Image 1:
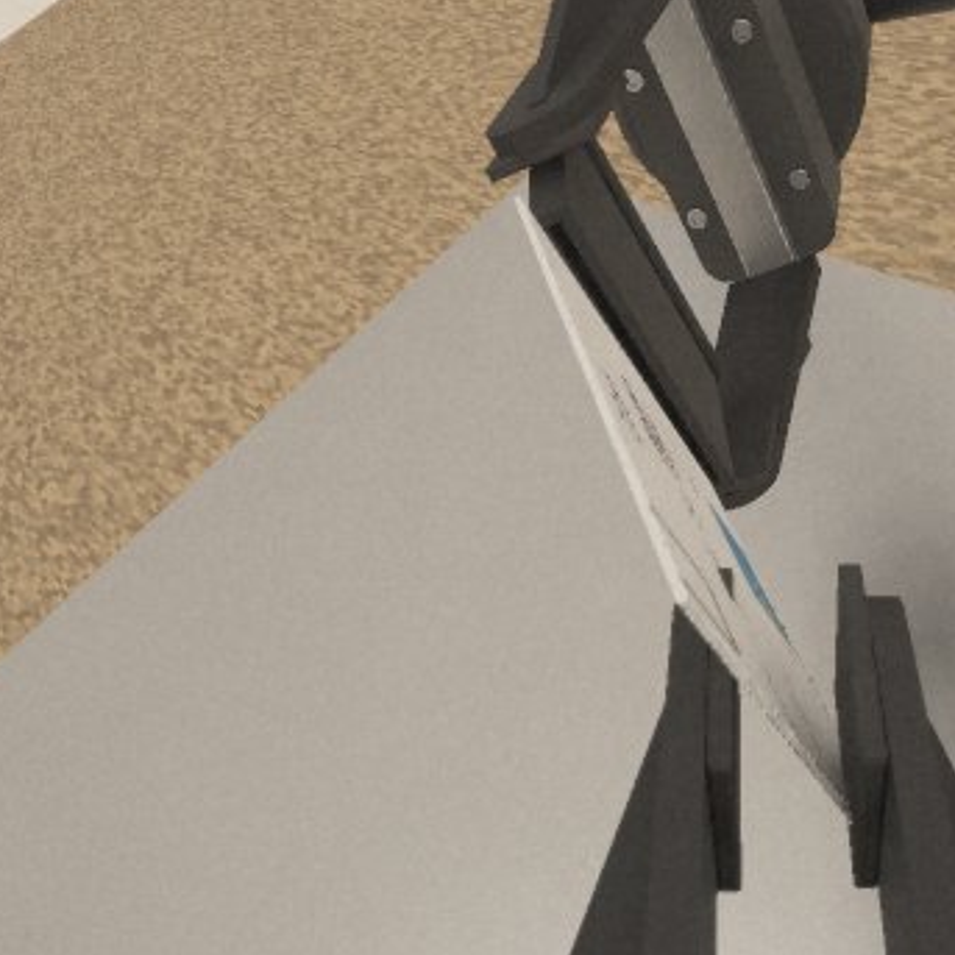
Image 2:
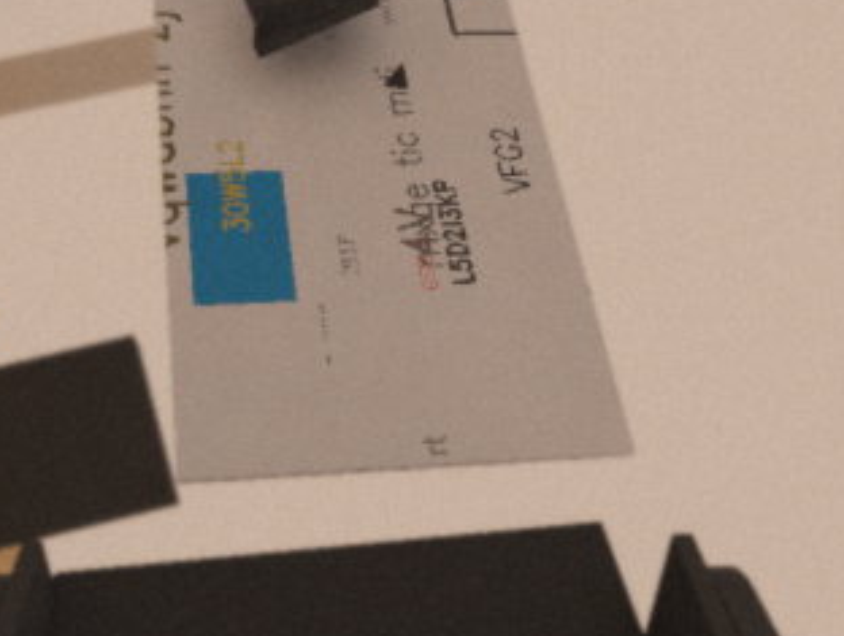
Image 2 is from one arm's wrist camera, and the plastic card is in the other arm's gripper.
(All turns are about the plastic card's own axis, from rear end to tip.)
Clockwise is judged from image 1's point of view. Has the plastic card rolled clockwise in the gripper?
No

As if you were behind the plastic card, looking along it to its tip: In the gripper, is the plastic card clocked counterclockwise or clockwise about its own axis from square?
Counterclockwise

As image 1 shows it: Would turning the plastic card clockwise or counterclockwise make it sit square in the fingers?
Clockwise

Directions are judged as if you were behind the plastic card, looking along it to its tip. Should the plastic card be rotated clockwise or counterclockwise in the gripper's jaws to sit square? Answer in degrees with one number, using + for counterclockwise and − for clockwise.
-25
